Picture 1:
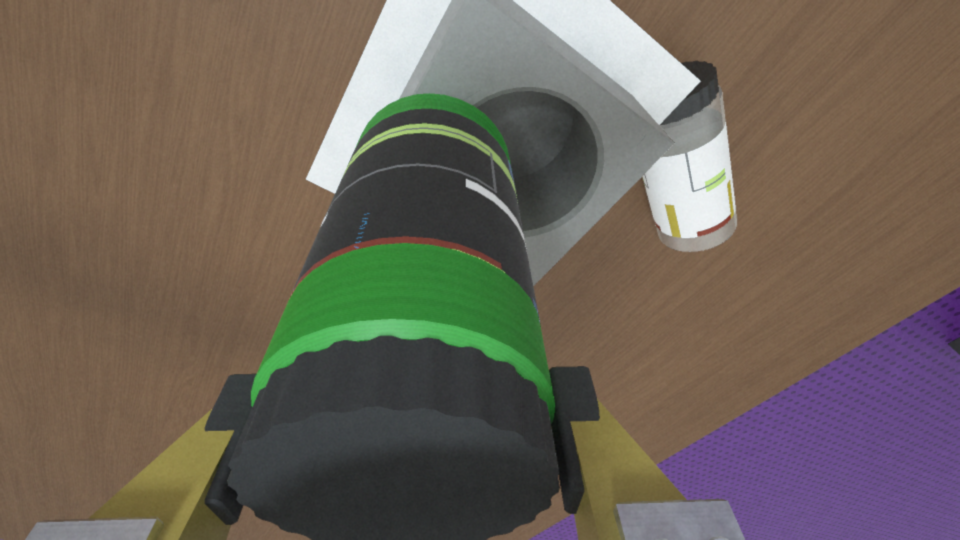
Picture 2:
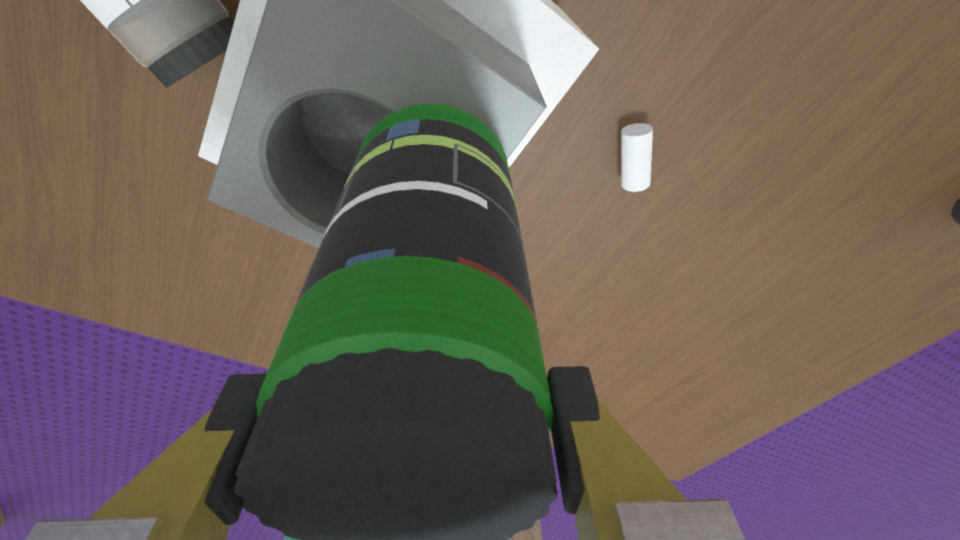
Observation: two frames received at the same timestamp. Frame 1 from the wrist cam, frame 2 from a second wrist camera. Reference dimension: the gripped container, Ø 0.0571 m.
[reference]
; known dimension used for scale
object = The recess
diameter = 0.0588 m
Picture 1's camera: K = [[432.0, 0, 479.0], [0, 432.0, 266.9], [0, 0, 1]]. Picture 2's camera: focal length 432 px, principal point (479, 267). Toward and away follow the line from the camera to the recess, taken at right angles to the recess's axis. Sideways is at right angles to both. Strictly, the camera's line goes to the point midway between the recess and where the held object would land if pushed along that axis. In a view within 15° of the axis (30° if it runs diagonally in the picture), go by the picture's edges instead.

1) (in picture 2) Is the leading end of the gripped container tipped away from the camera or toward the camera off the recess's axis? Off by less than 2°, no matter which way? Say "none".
none

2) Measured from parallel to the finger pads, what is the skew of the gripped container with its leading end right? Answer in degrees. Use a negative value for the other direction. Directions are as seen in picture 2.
0.0
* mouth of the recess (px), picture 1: (521, 171)
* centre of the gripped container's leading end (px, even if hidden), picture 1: (434, 168)
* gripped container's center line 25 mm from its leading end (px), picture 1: (430, 204)
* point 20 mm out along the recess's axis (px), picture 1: (527, 199)
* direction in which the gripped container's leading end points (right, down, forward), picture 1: [-0.03, -0.64, 0.76]
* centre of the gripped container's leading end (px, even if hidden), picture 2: (434, 177)
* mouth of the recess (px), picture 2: (346, 174)
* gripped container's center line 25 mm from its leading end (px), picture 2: (431, 212)
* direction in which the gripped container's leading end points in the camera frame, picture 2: [-0.03, -0.64, 0.77]
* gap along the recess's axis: 0.1 mm
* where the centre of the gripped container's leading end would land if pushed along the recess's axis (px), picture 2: (434, 177)
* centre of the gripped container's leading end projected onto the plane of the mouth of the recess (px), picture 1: (434, 168)
